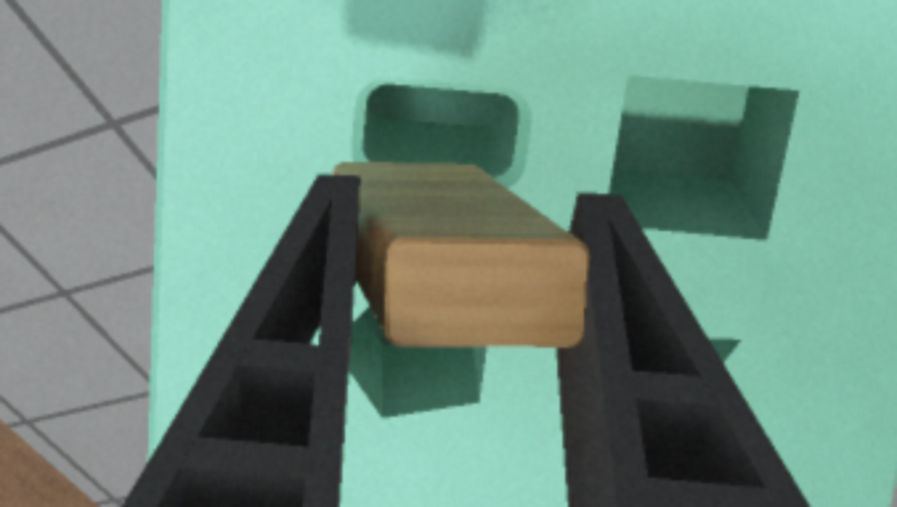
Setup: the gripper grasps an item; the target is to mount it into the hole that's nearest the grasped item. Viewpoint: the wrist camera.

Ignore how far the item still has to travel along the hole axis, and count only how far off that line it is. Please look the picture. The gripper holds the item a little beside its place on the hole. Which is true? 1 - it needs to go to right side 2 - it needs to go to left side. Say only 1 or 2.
1
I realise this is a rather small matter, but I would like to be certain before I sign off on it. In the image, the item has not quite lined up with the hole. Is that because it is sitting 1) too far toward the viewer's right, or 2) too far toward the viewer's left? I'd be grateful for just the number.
2
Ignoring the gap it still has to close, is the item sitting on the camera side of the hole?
Yes
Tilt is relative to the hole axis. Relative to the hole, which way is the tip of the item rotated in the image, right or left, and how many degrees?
Left, 11 degrees
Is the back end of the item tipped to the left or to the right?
right
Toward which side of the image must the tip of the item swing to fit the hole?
Right
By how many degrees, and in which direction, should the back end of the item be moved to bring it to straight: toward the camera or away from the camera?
15°, away from the camera
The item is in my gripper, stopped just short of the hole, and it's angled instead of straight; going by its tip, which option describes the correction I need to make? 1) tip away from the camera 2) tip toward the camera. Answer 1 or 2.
2
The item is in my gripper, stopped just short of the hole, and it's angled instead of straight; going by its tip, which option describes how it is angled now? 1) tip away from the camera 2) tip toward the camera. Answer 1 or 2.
1
